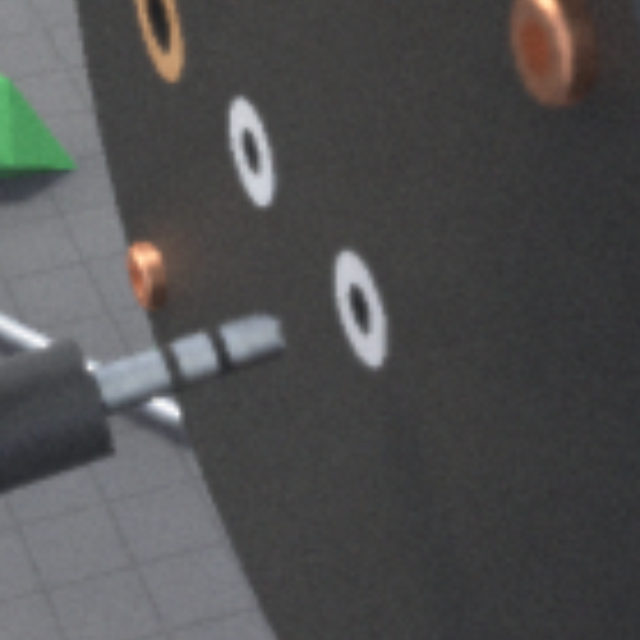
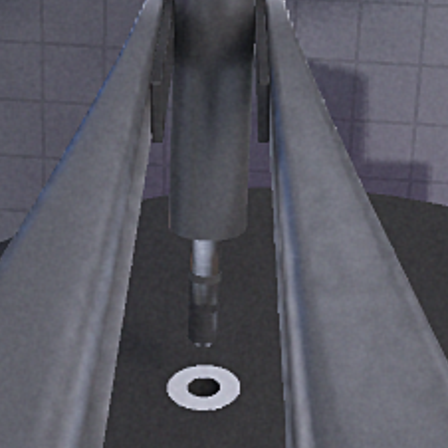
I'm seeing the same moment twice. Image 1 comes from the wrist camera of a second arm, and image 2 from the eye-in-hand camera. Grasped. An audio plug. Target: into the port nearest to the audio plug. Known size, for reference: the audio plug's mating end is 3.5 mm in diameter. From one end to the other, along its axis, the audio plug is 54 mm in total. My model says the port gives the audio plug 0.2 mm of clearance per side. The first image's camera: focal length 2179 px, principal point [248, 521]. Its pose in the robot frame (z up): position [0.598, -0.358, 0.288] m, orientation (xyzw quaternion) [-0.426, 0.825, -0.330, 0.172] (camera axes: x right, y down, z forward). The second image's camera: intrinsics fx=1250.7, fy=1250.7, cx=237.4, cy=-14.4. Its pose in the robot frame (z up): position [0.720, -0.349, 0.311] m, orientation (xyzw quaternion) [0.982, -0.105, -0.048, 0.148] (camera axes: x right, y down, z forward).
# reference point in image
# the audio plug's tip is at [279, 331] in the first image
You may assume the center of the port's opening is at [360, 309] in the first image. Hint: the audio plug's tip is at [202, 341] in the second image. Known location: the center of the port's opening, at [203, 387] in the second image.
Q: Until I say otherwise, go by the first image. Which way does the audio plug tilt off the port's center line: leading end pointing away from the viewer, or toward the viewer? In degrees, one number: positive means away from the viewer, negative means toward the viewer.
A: -6
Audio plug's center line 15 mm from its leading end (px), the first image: [78, 400]
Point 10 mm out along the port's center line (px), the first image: [229, 345]
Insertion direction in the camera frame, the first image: [0.92, -0.28, 0.26]
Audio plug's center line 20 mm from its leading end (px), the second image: [209, 174]
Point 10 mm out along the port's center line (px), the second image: [202, 311]
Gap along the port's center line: 6.2 mm
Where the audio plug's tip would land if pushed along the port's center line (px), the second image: [203, 387]
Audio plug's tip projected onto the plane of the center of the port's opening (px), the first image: [360, 308]

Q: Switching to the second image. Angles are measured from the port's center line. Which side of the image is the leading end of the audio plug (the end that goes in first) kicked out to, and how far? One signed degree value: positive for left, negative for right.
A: 2°

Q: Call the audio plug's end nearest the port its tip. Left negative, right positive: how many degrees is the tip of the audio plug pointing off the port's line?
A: -2°
